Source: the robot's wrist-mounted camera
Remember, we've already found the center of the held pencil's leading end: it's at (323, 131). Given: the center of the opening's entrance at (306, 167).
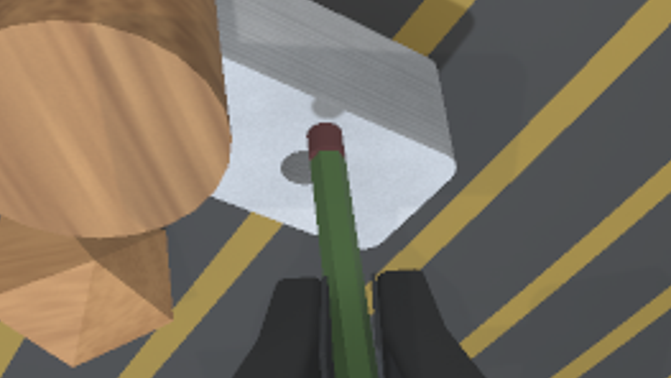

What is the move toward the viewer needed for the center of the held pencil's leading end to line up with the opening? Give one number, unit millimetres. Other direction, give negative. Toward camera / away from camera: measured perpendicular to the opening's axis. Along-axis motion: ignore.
-16.3

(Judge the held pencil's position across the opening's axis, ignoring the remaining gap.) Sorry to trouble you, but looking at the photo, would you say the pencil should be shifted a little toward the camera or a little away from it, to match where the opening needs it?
away

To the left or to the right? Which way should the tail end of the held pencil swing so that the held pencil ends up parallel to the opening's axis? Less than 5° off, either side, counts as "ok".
ok

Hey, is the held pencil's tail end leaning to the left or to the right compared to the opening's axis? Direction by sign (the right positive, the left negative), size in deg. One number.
+2.3

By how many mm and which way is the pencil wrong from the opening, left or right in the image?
4.4 mm right

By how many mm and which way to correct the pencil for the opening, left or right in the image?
4.4 mm left

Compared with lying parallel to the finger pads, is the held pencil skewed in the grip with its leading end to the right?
No

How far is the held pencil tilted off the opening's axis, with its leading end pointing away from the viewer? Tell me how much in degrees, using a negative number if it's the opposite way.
+0.2
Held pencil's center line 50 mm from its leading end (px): (350, 329)
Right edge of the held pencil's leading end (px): (336, 130)
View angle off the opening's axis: 48.0°
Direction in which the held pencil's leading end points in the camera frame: [-0.14, -0.69, 0.71]
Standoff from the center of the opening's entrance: 4.6 mm
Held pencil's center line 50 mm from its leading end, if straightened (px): (339, 330)
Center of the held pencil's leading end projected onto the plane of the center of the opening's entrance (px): (322, 116)
